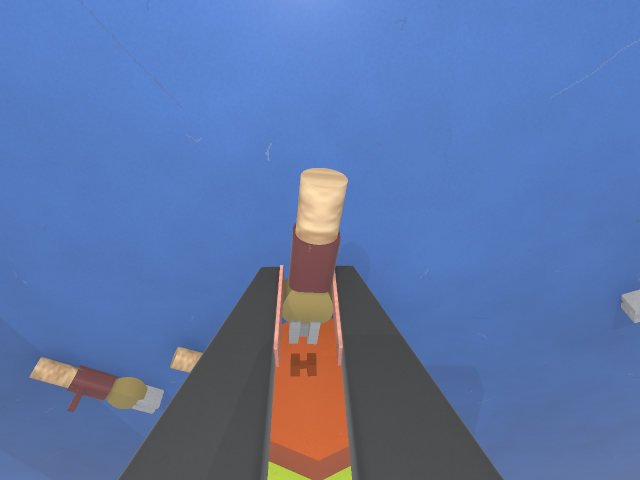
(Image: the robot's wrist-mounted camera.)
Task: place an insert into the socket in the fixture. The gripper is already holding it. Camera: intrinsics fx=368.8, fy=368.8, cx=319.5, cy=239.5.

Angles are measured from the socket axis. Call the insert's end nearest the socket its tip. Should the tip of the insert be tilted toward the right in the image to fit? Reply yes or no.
yes
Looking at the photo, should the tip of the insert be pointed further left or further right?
It should be pointed further right.
